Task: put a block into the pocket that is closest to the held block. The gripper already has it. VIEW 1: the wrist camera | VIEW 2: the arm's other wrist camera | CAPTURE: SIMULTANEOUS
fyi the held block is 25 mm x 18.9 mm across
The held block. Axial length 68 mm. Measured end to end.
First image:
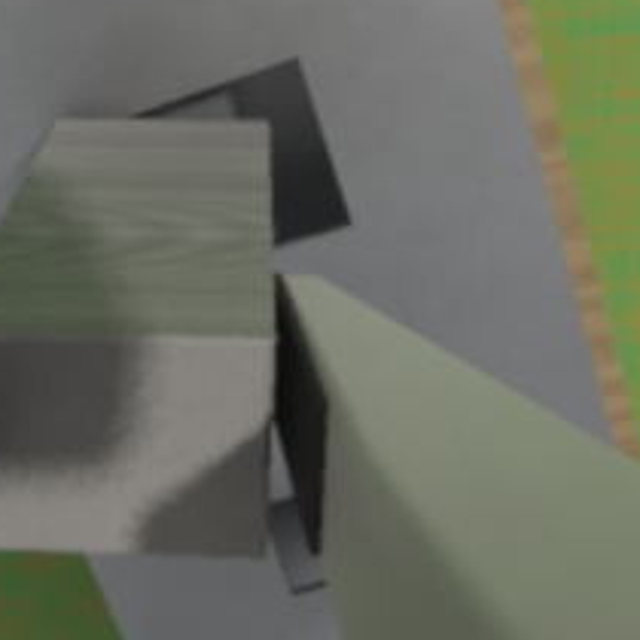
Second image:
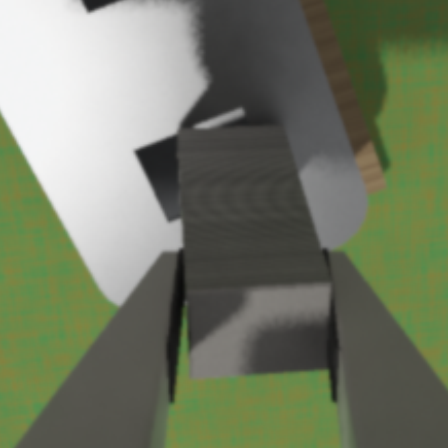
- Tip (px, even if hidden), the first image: (162, 195)
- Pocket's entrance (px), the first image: (216, 180)
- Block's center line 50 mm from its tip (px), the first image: (127, 358)
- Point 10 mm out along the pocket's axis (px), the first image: (213, 204)
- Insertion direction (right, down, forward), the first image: [0.07, -0.42, 0.90]
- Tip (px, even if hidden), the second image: (230, 162)
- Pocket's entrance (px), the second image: (204, 167)
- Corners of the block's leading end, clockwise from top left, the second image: (179, 129), (281, 125), (280, 192), (182, 197)
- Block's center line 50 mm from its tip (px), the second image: (250, 277)
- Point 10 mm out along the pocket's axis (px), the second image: (206, 186)
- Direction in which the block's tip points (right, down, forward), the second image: [-0.11, -0.46, 0.88]
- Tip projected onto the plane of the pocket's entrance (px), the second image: (230, 159)
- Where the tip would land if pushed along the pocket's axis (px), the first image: (163, 192)
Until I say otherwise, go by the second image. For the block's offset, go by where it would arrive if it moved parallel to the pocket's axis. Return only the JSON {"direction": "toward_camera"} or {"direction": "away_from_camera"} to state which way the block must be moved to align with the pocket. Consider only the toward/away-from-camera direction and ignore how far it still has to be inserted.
{"direction": "away_from_camera"}
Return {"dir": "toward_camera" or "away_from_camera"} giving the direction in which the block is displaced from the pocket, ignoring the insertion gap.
{"dir": "toward_camera"}
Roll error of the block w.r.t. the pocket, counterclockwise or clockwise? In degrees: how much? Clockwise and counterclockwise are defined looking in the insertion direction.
Clockwise, 20°
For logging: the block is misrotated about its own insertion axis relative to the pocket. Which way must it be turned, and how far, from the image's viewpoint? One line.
counterclockwise 20 degrees
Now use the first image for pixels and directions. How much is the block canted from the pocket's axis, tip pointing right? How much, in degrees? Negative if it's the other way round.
0
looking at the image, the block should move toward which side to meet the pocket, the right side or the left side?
the right side
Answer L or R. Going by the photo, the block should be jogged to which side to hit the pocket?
R
